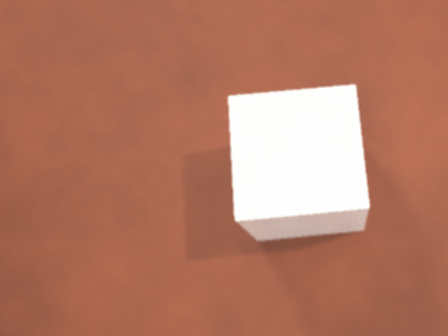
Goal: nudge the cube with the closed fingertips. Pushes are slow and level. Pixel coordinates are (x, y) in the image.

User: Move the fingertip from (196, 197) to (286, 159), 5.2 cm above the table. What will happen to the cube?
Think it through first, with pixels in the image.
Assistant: In the image, it goes mostly right.
The center of mass is at (302, 169). Projected to the push's height, it's at (298, 156).
The push's line passes through the center of mass.
Pushing right, through the center of mass, slides it with almost no turn.
Answer: It slides along with almost no turn.
